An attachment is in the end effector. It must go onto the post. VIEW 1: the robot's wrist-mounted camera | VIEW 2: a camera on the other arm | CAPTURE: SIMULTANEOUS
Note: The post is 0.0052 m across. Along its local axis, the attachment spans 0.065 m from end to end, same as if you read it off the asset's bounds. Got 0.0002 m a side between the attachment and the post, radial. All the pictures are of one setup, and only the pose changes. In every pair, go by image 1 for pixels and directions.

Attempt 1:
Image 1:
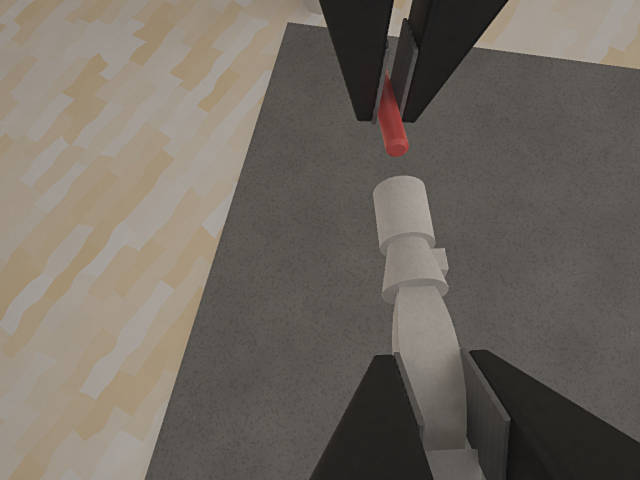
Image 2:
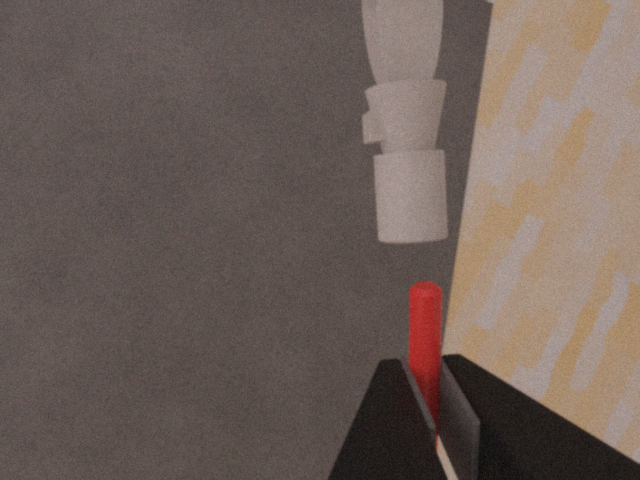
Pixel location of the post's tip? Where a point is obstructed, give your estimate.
[397, 150]
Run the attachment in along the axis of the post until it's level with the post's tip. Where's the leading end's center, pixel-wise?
[394, 174]

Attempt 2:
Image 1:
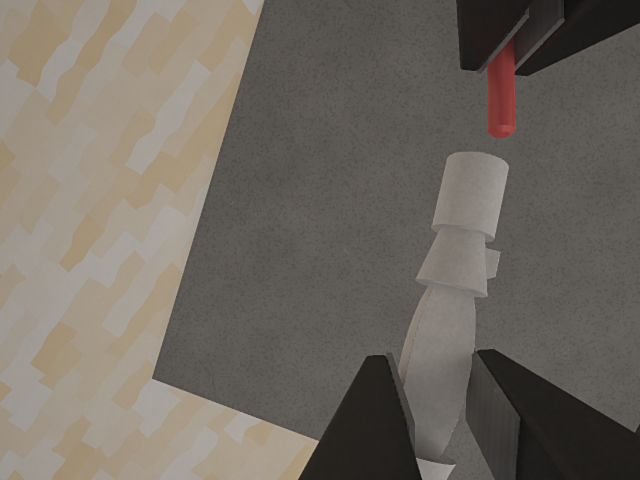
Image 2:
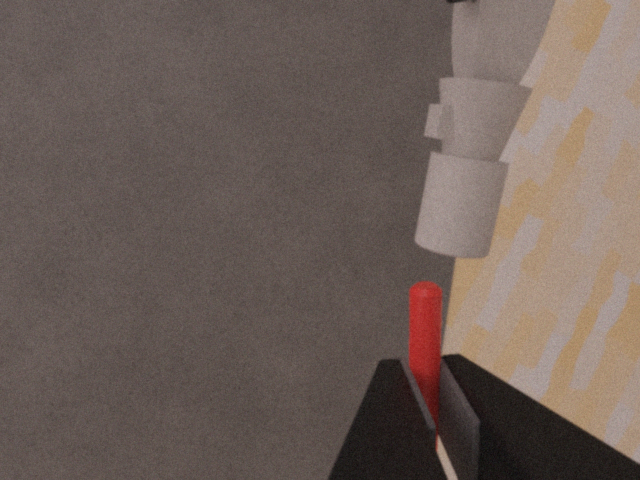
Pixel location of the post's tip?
[501, 134]
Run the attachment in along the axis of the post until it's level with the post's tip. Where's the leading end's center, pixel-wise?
[477, 135]
